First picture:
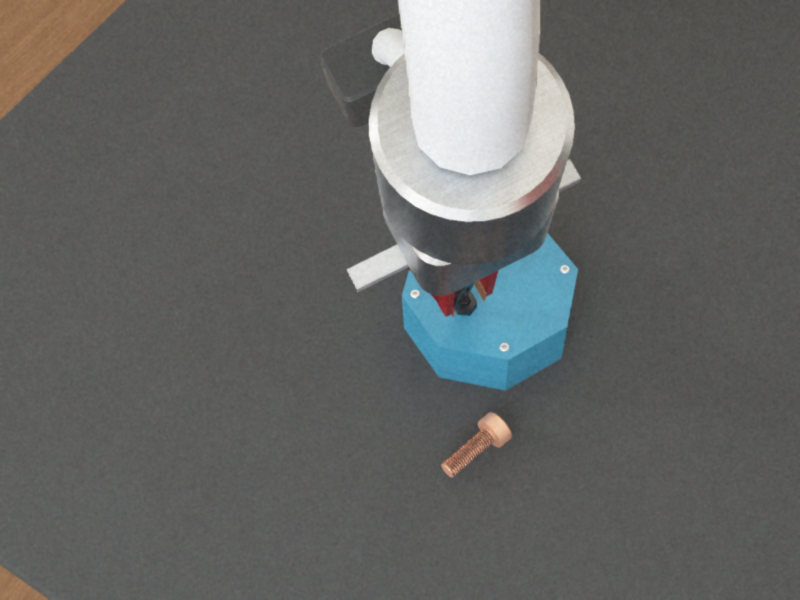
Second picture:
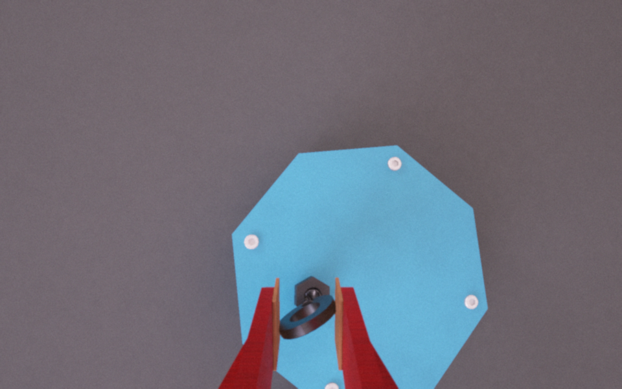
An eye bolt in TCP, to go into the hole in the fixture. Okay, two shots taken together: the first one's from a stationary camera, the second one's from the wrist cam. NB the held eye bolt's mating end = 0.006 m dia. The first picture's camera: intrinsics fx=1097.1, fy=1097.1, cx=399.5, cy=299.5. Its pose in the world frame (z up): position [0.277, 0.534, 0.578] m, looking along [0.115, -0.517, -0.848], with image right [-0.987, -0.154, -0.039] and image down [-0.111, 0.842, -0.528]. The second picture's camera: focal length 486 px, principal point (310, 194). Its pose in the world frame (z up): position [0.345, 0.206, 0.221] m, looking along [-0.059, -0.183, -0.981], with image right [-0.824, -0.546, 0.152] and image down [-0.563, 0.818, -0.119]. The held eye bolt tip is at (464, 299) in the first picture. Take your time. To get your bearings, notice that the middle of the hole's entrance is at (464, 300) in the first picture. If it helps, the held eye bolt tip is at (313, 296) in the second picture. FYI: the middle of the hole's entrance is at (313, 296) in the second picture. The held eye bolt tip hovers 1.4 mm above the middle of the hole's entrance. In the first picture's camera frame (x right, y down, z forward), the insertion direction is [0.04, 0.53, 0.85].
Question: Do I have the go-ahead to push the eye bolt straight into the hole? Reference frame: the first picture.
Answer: No. Tilt the eye bolt's rear end 6° right and 21° to the far side, pivoting on its tip. Then slide it straight in.
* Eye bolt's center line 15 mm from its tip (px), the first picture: (462, 294)
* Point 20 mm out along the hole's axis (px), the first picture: (465, 281)
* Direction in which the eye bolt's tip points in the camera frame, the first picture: [0.16, 0.19, 0.97]
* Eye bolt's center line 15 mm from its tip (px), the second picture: (308, 313)
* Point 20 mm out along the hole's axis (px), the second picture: (322, 301)
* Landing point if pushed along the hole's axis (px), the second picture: (312, 296)
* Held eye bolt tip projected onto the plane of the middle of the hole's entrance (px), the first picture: (464, 300)
